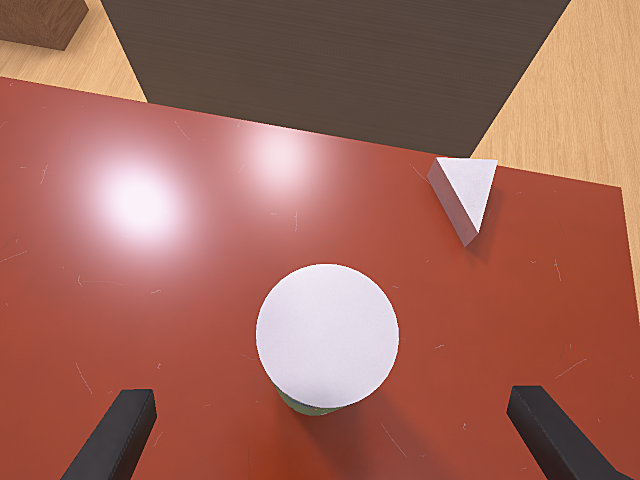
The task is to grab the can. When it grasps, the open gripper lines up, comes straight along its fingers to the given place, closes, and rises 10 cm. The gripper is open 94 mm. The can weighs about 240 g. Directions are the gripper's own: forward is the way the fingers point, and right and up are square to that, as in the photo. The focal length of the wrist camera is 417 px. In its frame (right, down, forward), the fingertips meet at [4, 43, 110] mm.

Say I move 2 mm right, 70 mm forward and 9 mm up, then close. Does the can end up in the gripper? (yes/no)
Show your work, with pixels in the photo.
Open fingertips: [213, 261] and [439, 262]
Their height above the table: 128 mm
Way in: clear.
The fingers overlap it by 14 mm from their tips.
They meet a corner or a slope.
That's too steep for friction to hold.
Answer: no

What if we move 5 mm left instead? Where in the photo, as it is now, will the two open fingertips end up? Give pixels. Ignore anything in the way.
[135, 404] and [491, 400]
